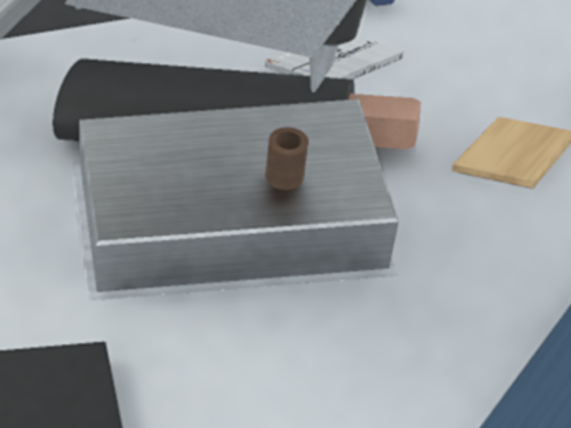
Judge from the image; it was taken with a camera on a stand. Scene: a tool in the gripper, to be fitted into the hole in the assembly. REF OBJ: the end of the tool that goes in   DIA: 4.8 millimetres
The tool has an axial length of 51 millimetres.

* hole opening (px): [288, 140]
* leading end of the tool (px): [313, 90]
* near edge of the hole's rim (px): [287, 149]
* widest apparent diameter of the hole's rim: 26 px
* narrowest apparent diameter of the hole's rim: 17 px
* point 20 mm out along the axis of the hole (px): [297, 66]
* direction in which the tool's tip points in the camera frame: [-0.12, 0.73, 0.68]
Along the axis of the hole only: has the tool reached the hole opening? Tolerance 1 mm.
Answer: no
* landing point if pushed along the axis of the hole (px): [306, 145]
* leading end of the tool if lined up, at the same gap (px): [295, 85]
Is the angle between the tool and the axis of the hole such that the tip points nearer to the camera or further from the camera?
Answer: nearer
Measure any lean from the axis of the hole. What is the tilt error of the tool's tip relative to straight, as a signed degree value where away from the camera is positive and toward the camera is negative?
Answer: -5.3°
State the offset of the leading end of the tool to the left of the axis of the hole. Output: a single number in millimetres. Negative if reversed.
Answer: -3.6
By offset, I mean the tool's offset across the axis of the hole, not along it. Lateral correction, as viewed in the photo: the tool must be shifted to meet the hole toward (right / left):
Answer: Left
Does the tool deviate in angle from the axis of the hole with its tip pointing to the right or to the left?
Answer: left
